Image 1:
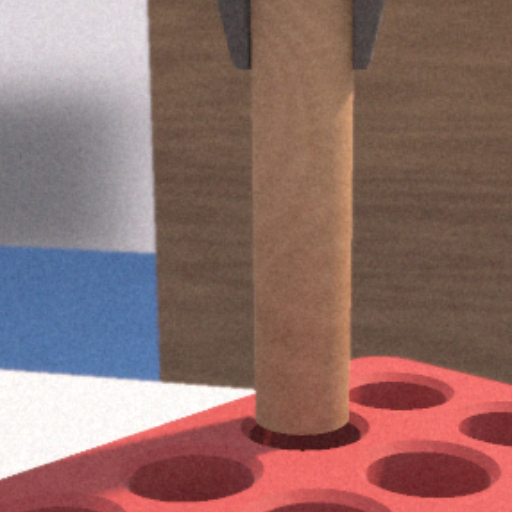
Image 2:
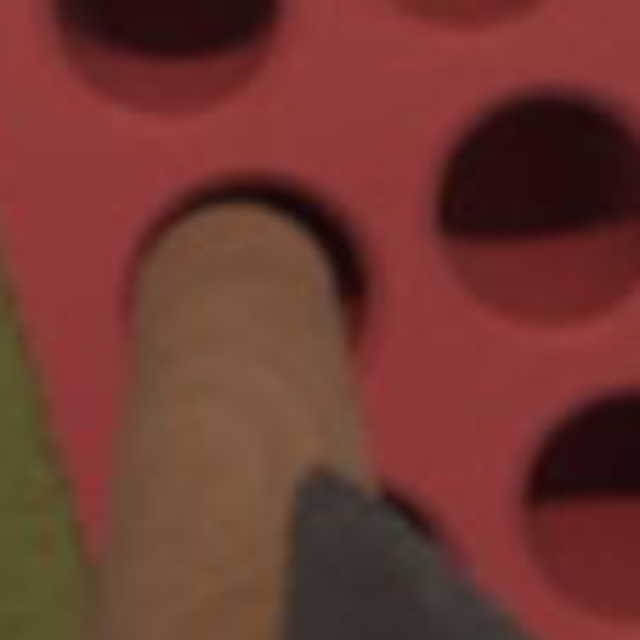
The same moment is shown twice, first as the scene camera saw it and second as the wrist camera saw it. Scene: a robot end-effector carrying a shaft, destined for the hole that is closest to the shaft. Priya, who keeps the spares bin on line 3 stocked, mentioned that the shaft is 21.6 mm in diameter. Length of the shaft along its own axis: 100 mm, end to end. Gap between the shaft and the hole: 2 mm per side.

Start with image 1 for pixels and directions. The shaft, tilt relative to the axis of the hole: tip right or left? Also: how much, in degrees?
0°
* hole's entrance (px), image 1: x=305, y=425
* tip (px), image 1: x=302, y=417
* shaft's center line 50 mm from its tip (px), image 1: x=302, y=202
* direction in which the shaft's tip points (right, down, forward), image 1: [0.00, 0.97, 0.23]
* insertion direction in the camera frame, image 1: [0.00, 0.97, 0.23]
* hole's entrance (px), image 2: x=254, y=304
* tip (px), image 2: x=236, y=305
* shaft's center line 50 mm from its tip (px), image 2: x=242, y=491
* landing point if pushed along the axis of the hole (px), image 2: x=236, y=301
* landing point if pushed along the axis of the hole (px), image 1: x=302, y=423
